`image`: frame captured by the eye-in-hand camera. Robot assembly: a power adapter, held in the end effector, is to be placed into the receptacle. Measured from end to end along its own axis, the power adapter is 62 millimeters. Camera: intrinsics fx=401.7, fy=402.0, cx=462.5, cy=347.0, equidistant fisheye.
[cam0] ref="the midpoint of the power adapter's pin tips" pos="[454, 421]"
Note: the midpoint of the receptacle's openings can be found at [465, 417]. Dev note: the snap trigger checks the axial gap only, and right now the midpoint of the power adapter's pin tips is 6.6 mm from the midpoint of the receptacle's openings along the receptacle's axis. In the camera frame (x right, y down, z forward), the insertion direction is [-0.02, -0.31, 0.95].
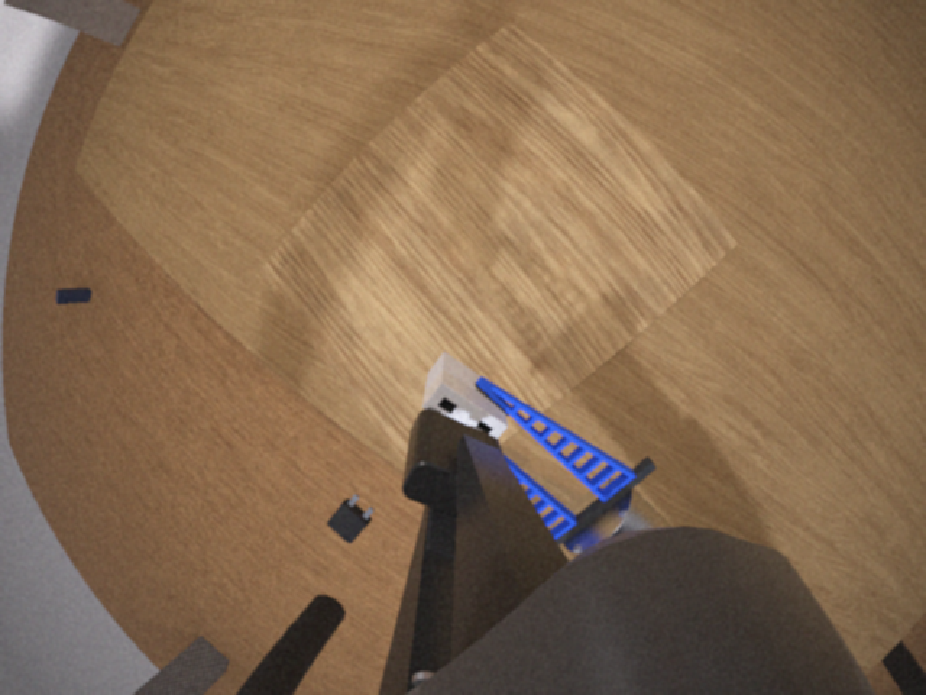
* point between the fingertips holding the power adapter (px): [463, 468]
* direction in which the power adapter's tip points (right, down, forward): [-0.05, -0.25, 0.97]
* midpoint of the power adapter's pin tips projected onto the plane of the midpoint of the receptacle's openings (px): [454, 414]
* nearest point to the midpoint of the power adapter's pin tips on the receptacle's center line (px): [466, 424]
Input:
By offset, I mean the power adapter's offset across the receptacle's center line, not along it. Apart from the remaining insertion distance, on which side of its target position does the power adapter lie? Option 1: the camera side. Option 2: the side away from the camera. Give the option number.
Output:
1
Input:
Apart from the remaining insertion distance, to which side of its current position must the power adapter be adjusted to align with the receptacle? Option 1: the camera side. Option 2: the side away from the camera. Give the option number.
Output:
2
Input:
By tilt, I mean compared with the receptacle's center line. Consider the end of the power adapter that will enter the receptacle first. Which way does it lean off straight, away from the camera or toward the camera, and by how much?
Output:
Away from the camera, 4°
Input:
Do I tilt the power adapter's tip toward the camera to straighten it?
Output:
Yes.
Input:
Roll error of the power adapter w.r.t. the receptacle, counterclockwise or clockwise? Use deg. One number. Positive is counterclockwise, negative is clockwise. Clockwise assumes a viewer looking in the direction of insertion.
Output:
9
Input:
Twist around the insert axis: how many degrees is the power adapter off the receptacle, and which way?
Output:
9°, counterclockwise
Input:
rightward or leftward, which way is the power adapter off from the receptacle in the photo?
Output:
leftward
